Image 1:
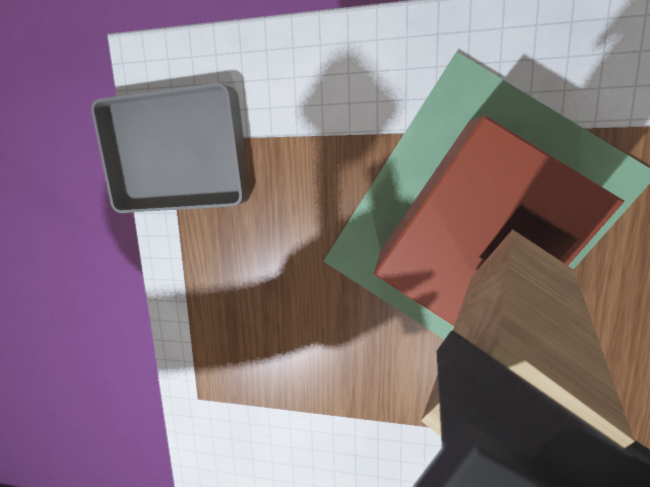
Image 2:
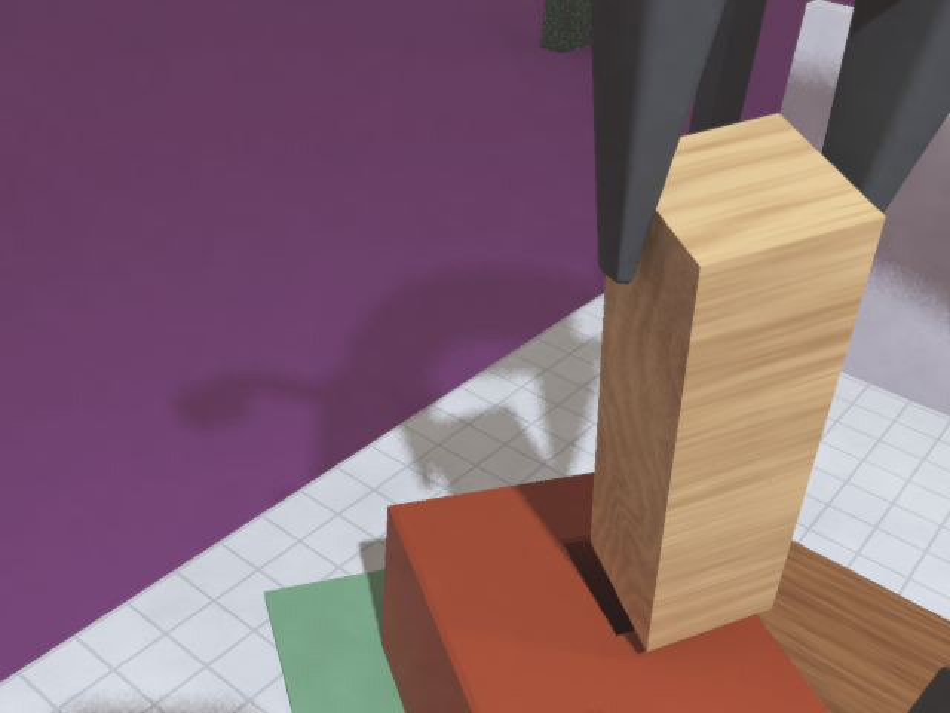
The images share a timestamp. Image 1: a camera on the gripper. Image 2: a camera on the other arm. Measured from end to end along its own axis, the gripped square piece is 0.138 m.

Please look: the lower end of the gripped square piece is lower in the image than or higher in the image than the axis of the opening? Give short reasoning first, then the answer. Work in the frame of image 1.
Leading end at (519, 273), opening at (528, 248)
Gap along the axis ≈ 13.2 mm
Pushed straight in, it lands at (513, 267)
Its miss has a component of 19.5 px down in the image
Scale that way ≈ 1.57 px/mm
Offset = 19.5 / 1.57 = 12.4 mm
Answer: Lower
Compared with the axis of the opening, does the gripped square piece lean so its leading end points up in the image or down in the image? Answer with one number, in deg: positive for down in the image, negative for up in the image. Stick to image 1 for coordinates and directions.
-3
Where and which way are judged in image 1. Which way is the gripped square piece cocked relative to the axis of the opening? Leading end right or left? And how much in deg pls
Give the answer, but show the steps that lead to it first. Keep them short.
Leading end at (519, 273)
50 mm back along its center line: (518, 307)
If it were straight, that would be at (548, 306)
The difference has a component of 28.4 px left
At about 2.29 px/mm, that's 28.4 / 2.29 = 12.4 mm
Its back end leans asin(12.4 / 50) = 14° that way, so its leading end points right
Answer: 14° right
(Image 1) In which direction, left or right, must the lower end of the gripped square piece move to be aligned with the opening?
Right
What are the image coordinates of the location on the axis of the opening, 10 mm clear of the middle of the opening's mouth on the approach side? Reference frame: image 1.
(533, 252)
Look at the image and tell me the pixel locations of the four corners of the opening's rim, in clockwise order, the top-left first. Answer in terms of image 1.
(521, 204), (578, 239), (534, 290), (480, 256)
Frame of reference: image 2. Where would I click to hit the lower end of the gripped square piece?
(678, 574)
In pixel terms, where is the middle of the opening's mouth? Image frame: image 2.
(646, 573)
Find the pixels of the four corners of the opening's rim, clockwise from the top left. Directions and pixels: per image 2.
(563, 541), (672, 521), (734, 607), (617, 633)
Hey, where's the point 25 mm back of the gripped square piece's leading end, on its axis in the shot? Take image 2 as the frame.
(686, 523)
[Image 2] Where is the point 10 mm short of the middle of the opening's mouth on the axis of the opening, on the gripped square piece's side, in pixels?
(652, 549)
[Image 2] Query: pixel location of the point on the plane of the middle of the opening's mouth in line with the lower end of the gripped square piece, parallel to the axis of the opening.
(670, 606)
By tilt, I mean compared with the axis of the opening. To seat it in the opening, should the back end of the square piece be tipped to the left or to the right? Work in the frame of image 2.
right
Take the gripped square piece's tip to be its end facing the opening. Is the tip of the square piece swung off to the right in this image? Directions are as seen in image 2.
Yes.
